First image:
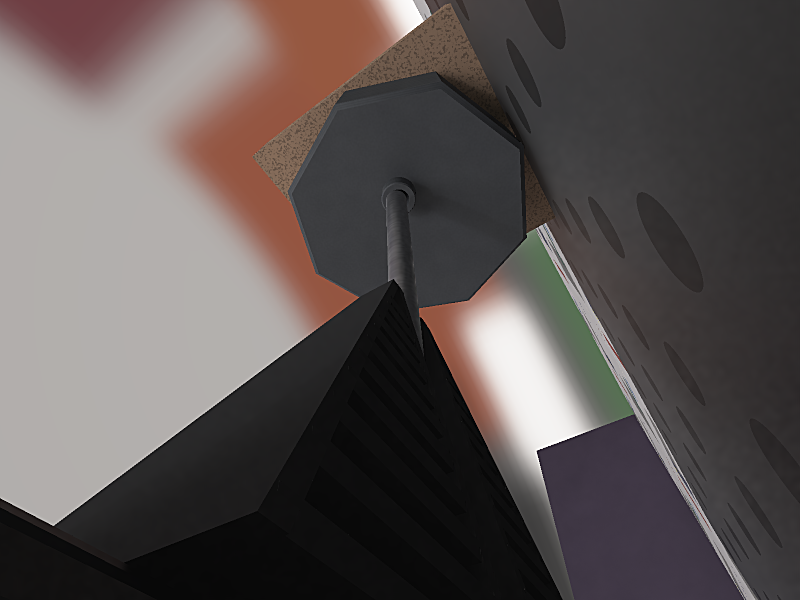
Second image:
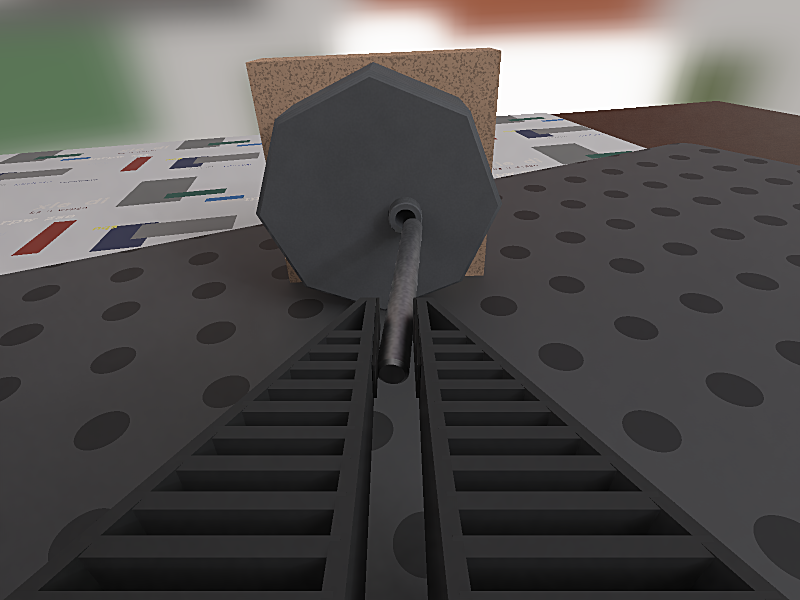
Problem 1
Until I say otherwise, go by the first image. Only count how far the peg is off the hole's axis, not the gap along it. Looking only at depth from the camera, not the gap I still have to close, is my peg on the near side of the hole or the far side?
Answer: It's on the near side.

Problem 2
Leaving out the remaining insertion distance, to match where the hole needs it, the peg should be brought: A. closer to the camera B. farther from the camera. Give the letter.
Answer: B

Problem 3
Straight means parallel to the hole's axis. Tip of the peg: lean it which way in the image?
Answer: Right

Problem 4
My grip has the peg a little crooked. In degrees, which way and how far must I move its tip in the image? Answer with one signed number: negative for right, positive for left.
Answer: -2°

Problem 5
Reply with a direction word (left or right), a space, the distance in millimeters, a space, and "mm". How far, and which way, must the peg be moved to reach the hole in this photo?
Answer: right 1 mm

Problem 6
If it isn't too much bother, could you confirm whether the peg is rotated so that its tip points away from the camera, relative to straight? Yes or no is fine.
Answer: No

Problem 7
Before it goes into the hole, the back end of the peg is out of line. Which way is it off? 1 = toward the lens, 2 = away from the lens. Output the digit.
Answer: 2
